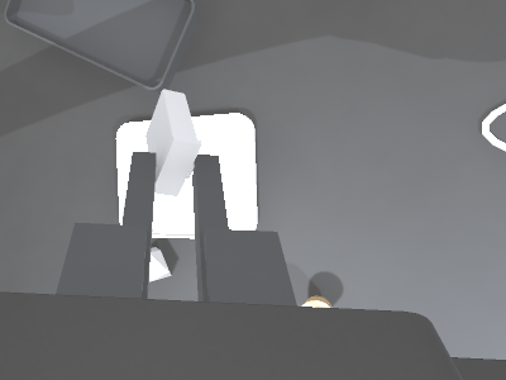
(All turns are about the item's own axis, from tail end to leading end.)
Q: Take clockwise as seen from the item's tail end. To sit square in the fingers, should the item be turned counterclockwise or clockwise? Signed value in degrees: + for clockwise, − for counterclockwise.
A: -16.2
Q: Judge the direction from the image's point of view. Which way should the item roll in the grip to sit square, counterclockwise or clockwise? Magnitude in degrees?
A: 16.2 degrees counterclockwise
